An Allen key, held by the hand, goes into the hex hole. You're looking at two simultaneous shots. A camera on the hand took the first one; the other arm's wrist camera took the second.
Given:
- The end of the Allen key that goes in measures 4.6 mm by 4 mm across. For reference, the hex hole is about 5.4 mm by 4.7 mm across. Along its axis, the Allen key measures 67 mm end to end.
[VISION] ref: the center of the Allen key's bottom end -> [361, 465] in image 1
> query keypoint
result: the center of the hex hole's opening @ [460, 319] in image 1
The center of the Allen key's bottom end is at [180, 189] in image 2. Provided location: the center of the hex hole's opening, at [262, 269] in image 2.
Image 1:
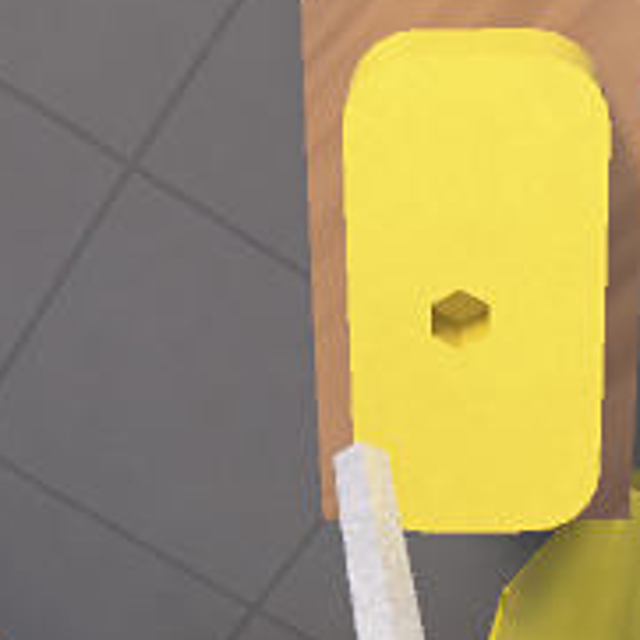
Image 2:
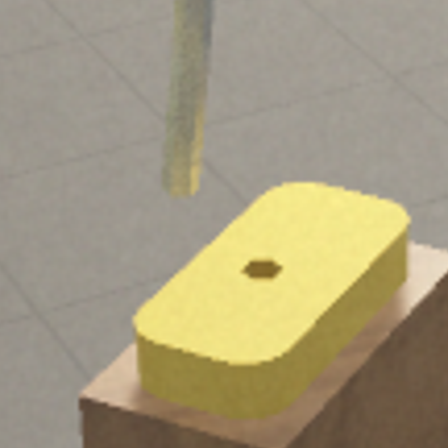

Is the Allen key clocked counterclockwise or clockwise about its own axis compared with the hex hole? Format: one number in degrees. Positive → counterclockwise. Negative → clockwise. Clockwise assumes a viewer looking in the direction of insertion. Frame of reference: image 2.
0
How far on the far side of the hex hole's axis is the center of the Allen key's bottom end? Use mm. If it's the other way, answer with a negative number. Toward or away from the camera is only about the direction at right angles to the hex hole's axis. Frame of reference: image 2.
-1.4
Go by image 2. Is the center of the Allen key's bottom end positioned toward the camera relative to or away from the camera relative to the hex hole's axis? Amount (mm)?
Toward, 1.4 mm
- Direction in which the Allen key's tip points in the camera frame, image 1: [-0.14, -0.41, 0.90]
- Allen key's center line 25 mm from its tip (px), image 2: [193, 13]
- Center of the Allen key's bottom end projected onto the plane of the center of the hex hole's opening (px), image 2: [185, 279]
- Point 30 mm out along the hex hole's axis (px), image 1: [458, 509]
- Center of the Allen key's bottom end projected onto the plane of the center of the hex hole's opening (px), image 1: [369, 389]
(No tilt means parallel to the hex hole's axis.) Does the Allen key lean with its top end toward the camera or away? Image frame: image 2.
toward
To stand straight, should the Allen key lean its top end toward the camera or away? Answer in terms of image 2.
away
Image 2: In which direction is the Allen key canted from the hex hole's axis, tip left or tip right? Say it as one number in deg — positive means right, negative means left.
-6
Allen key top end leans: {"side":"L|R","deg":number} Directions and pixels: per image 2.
{"side":"R","deg":6}
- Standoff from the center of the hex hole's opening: 12.9 mm
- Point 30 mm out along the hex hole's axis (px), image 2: [253, 55]
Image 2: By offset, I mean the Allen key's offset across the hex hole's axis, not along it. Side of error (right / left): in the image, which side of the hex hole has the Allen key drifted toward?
Left
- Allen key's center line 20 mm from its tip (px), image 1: [385, 613]
